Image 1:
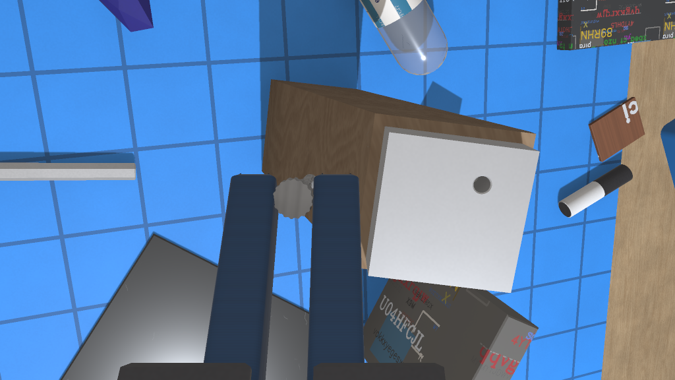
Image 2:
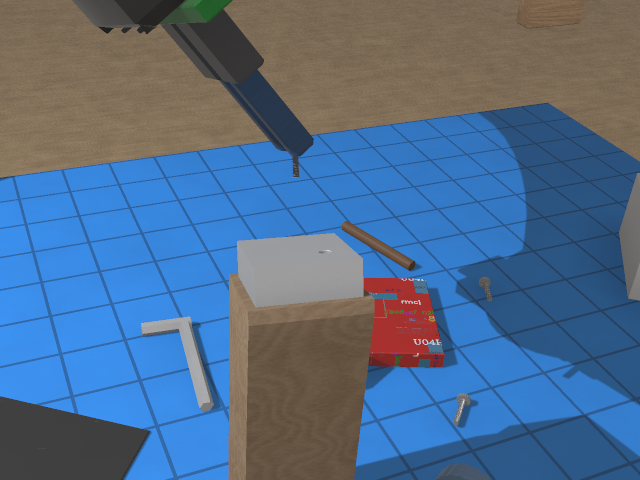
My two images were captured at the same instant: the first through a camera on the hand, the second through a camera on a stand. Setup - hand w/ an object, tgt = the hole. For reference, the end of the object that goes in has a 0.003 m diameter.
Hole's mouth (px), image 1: (482, 184)
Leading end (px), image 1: (310, 180)
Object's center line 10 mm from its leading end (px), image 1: (301, 189)
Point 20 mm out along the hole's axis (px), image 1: (505, 204)
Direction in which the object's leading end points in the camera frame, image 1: [0.12, -0.18, 0.98]
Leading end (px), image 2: (296, 177)
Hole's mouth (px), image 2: (325, 251)
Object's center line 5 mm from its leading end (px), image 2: (295, 164)
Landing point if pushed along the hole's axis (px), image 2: (297, 225)
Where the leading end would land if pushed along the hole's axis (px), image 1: (314, 165)
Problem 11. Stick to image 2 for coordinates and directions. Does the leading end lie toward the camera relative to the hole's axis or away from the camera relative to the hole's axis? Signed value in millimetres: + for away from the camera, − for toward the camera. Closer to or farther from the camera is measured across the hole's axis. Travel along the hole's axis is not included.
39.4
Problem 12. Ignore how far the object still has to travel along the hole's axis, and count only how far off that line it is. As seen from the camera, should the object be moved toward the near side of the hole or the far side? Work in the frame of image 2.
near
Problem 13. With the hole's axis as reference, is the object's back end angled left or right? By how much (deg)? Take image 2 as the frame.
1° left
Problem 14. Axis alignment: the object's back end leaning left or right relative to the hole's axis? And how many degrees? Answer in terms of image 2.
1° left
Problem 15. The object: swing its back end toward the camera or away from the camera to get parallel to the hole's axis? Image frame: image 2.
Toward
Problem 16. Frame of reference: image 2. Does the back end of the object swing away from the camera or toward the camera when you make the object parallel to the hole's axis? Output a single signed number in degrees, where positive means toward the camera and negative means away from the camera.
7
